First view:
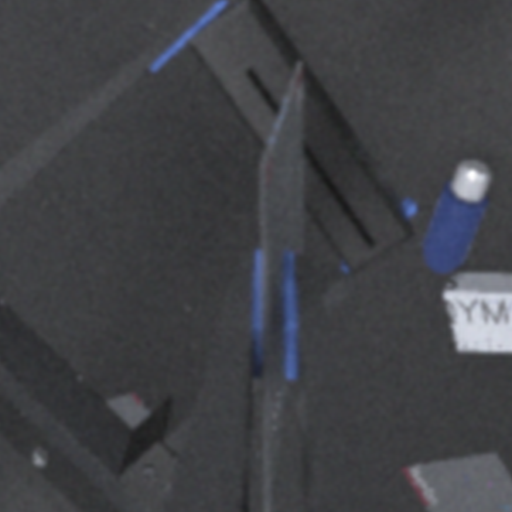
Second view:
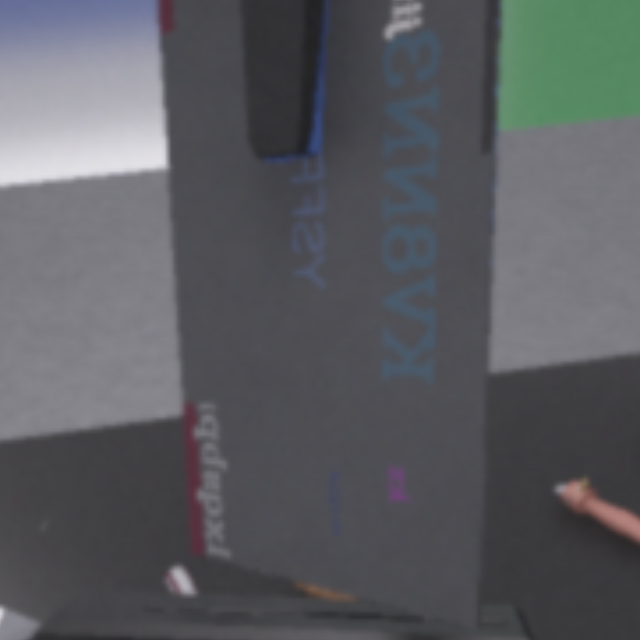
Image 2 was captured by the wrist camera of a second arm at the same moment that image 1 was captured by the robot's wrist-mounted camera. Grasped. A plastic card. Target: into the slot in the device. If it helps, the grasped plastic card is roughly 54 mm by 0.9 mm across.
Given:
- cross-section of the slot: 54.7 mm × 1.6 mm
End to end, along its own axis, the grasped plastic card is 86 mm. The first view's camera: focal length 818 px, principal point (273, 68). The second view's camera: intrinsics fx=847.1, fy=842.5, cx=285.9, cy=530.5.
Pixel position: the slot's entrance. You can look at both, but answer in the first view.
(311, 159)
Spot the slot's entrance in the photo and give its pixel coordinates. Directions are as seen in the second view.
(320, 614)
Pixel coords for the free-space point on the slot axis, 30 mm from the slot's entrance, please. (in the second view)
(321, 417)
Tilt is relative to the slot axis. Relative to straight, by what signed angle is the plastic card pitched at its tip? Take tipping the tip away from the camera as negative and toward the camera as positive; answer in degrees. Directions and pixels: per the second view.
-4°
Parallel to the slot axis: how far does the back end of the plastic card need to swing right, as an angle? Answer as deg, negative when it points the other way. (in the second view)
1
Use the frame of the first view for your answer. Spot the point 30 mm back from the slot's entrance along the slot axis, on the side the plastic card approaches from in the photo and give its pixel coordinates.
(315, 196)
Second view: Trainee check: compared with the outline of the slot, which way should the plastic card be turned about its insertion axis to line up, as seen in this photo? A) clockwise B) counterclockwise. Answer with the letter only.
B
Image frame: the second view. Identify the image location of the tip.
(315, 586)
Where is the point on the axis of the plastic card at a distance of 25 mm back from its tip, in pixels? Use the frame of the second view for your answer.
(312, 418)
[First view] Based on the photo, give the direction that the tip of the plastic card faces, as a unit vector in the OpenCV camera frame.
[0.09, -0.17, 0.98]
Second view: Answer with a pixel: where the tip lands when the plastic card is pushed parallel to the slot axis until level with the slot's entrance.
(315, 620)
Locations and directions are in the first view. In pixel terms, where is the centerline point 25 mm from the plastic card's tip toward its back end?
(294, 205)
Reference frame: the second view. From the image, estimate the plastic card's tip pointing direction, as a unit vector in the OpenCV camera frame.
[0.03, 0.96, 0.27]
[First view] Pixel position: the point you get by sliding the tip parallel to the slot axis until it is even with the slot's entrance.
(300, 165)
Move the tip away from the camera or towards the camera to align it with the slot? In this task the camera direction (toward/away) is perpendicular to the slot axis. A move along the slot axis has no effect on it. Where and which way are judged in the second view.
Away
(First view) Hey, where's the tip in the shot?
(301, 171)
